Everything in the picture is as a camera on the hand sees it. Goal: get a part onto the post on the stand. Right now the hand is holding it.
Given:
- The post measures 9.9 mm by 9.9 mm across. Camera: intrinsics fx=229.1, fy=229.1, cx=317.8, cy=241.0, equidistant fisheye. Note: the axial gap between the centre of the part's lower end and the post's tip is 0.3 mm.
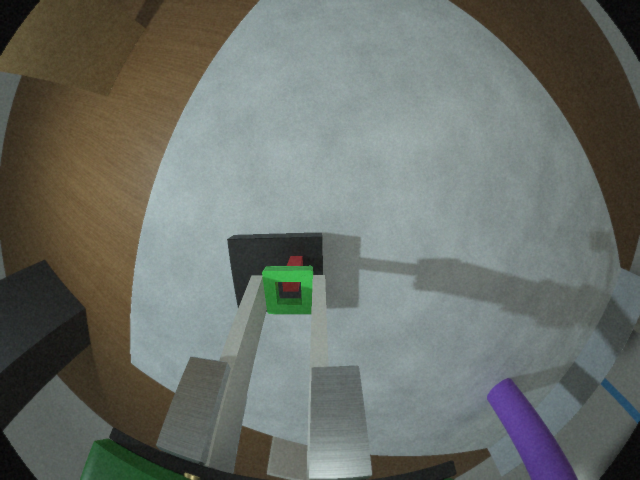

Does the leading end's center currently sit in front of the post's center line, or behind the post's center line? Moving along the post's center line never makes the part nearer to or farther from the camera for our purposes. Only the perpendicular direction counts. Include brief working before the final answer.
Leading end at (290, 287), post at (290, 284)
Gap along the axis ≈ 0.3 mm
Pushed straight on, it lands at (290, 287)
Its miss has a component of 2.9 px away from the viewer
Scale that way ≈ 1.38 px/mm
Offset = 2.9 / 1.38 = 2.1 mm
Final answer: behind

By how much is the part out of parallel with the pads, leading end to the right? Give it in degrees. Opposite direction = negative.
0

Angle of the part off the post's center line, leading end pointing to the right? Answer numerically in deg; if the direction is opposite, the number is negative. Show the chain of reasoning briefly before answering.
Leading end at (290, 287)
10 mm back along its center line: (288, 295)
If it were straight, that would be at (288, 294)
The difference has a component of 0.0 px to the right
At about 1.66 px/mm, that's 0.0 / 1.66 = 0.0 mm
Its tail end leans asin(0.0 / 10) = 0° that way
Final answer: 0

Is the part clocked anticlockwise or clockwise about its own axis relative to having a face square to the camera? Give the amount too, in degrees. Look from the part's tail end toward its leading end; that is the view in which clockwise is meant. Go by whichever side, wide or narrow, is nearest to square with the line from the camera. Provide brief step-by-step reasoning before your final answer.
Across its leading end, its midline runs from (267, 287) to (313, 287)
Square to the camera, that would run from (267, 281) to (312, 294)
So it's rolled about 18° anticlockwise
Final answer: 18 degrees anticlockwise

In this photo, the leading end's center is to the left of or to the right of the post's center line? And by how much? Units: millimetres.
0.7 mm right
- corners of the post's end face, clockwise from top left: (281, 277), (297, 277), (298, 291), (283, 291)
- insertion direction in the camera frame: [0.01, -0.24, 0.97]
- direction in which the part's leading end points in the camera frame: [0.01, -0.25, 0.97]
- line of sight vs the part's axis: 27 degrees
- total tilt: 0 degrees
